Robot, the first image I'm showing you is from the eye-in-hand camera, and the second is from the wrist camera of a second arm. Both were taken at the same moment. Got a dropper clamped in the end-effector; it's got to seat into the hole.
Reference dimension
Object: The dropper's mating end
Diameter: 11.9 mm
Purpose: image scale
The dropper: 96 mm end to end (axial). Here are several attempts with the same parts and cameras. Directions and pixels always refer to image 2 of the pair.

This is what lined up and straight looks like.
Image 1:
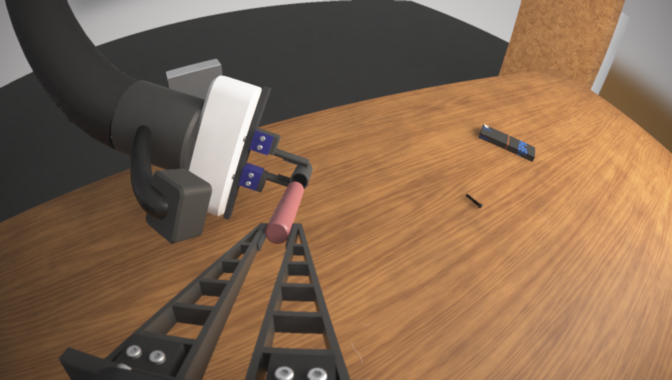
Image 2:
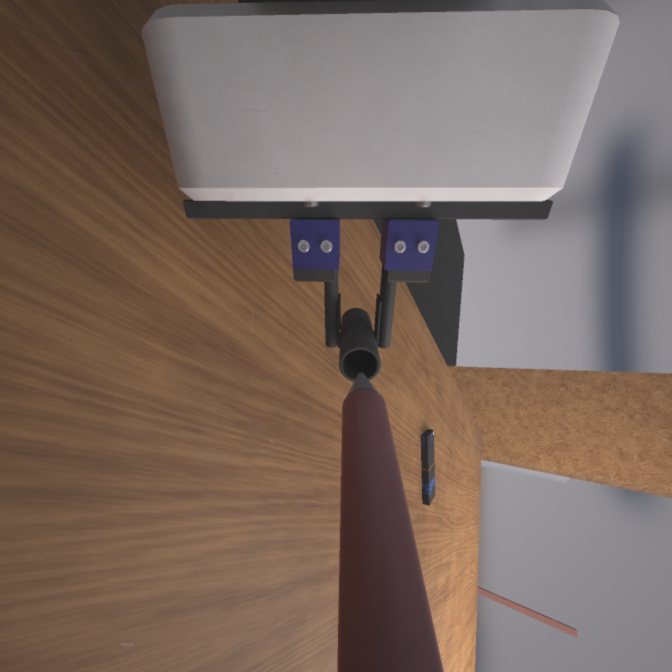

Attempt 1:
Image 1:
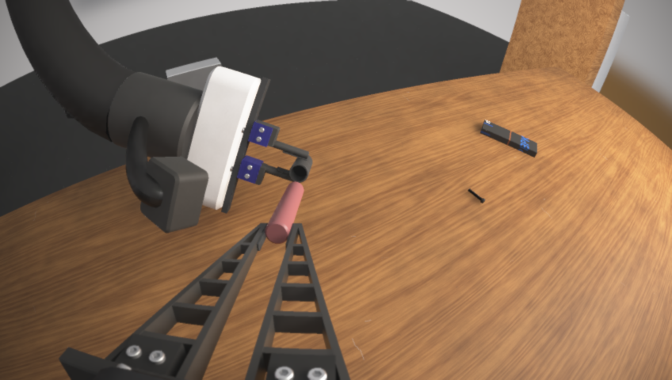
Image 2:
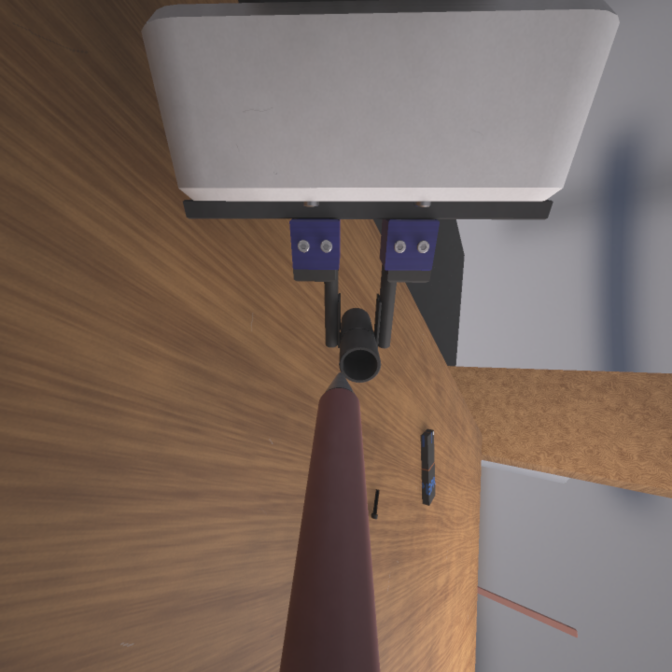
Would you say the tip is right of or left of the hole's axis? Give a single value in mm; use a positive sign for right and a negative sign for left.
-7.4

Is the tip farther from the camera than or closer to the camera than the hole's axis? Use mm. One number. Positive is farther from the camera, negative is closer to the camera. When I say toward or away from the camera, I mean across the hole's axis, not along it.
+2.0

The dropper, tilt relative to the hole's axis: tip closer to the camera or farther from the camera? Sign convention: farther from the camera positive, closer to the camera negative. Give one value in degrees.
0

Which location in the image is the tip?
x=340, y=375

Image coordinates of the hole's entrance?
x=360, y=365

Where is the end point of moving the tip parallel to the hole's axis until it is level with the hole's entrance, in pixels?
x=340, y=370

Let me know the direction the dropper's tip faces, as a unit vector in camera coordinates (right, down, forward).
[0.03, -0.40, 0.92]

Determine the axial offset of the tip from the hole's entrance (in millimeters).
3.4
